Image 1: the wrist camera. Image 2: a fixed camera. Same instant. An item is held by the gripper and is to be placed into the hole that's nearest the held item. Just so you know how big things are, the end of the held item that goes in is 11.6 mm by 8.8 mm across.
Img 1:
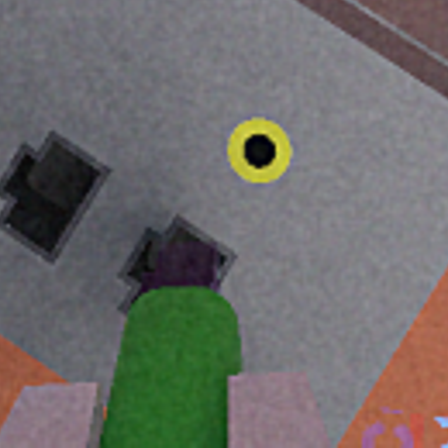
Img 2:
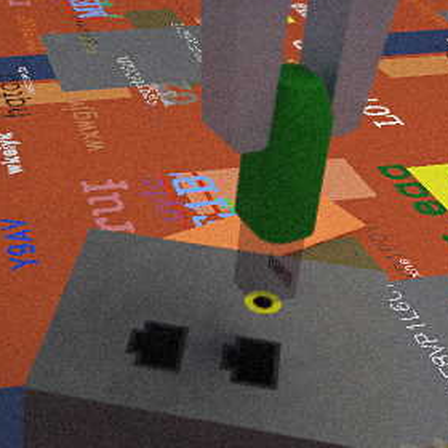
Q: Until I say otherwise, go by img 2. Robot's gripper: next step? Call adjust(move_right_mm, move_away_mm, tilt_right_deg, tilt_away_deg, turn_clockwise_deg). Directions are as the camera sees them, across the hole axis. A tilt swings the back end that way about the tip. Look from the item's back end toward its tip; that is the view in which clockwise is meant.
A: adjust(0.2, -5.6, -1, 2, 37)
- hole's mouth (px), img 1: (177,282)
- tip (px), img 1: (193,291)
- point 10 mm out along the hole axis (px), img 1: (172,316)
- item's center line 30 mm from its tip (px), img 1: (174,432)
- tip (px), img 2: (264,283)
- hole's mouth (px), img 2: (255,362)
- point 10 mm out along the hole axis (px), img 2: (260,320)
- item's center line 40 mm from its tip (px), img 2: (291,104)
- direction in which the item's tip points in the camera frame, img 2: [-0.05, 0.89, 0.44]
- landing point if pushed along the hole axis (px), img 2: (257,343)
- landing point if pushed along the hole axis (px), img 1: (200,243)
